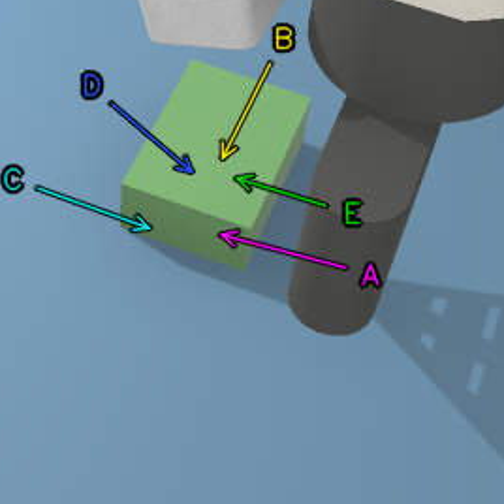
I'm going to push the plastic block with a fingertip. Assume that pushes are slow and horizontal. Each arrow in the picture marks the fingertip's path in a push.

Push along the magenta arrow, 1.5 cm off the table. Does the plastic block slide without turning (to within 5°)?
No

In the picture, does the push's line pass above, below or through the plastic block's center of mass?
Below it

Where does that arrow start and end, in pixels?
From (346, 267) to (221, 234)
